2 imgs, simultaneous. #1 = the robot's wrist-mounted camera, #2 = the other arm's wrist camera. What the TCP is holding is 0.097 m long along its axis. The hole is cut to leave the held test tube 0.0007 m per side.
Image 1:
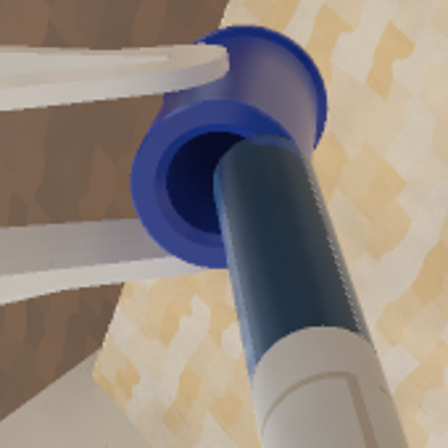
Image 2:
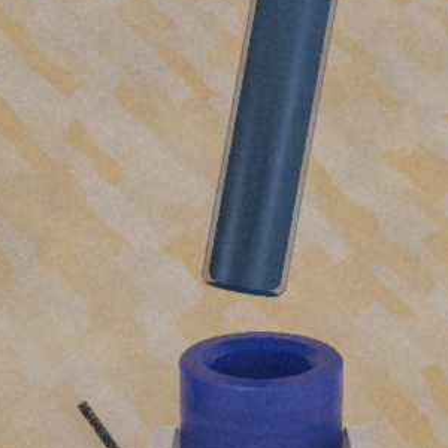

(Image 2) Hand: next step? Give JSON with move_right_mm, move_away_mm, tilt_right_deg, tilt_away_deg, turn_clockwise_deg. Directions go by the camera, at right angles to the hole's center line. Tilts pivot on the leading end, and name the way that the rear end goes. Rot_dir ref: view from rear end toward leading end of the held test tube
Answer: {"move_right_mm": 2.8, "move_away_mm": -7.0, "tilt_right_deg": -10, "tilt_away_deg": -9, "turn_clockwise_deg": 0}
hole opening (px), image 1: (219, 186)
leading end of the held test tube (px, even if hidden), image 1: (263, 177)
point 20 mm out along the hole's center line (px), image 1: (203, 234)
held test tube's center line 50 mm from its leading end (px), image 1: (320, 395)
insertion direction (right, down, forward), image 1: [-0.04, -0.21, 0.98]
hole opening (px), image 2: (261, 356)
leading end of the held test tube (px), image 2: (242, 288)
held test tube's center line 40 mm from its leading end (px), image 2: (288, 32)
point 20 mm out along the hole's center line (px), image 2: (261, 222)
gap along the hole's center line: 0.83 cm
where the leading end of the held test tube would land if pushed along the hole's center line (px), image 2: (242, 340)
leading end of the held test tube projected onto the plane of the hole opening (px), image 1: (267, 160)
